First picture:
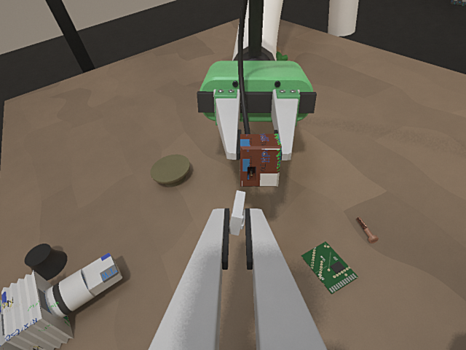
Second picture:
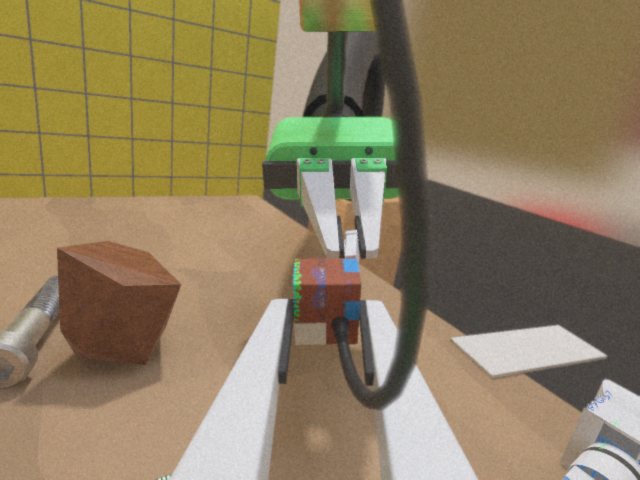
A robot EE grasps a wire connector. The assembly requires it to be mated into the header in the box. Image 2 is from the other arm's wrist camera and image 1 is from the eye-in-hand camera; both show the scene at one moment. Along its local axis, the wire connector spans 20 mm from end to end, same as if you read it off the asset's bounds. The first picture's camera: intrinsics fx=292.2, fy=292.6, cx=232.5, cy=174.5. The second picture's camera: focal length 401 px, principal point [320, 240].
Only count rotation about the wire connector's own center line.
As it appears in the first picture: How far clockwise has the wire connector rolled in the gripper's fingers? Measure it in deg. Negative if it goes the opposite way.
+10
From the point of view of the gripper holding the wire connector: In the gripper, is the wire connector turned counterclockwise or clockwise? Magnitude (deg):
clockwise, 10 deg
